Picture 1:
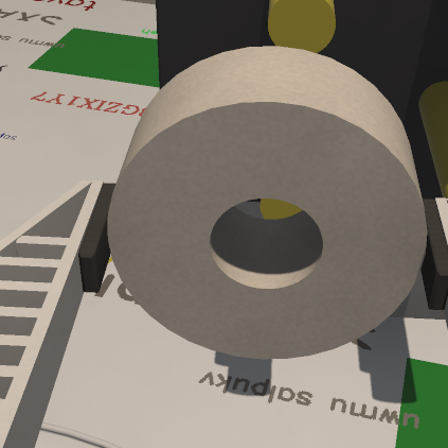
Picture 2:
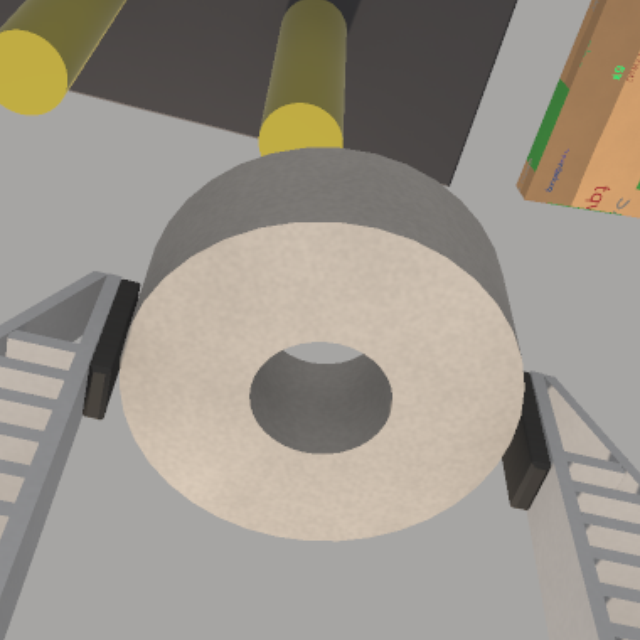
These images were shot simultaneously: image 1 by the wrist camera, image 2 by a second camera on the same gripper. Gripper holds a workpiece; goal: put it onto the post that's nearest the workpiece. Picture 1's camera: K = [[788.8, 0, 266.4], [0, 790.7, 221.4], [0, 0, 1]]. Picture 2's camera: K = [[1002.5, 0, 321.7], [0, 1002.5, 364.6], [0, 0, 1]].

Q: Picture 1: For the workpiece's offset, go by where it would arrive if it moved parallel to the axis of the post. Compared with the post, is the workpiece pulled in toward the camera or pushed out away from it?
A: Pushed out
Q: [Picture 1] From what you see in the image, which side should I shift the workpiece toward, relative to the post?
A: The right
